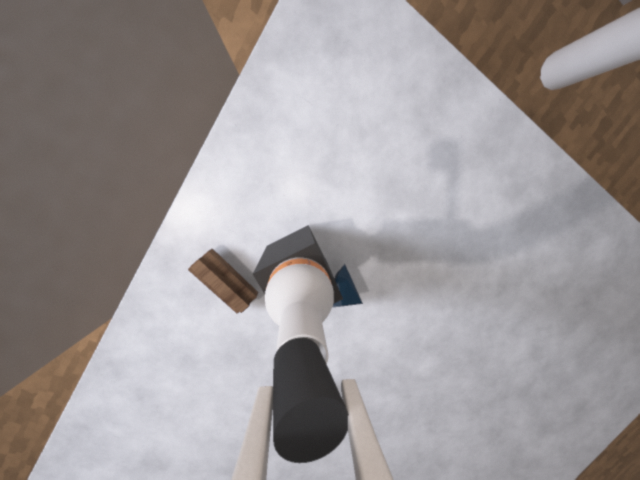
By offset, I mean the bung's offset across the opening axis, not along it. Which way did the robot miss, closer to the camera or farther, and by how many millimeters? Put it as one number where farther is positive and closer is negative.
-7 mm

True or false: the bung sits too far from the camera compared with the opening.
False

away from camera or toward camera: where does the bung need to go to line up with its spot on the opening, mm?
away from camera, 7 mm

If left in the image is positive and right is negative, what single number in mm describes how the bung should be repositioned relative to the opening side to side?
-3 mm

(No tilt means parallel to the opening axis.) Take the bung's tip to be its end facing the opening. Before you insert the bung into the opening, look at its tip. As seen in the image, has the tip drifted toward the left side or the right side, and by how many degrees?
The left side, 8 degrees

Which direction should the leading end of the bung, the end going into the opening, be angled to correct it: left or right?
right
